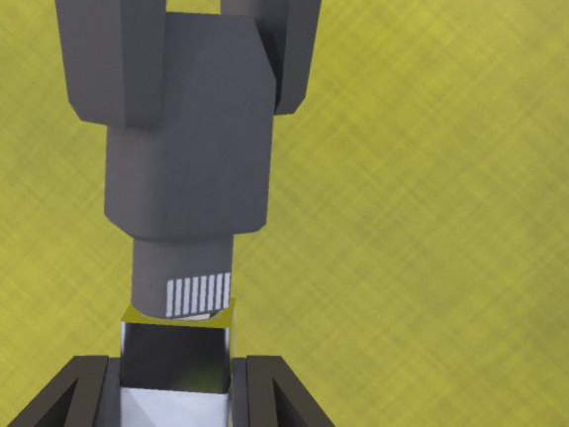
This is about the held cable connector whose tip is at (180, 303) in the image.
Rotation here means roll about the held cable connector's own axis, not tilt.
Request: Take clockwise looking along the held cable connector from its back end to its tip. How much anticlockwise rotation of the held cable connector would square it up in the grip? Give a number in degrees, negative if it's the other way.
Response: 15
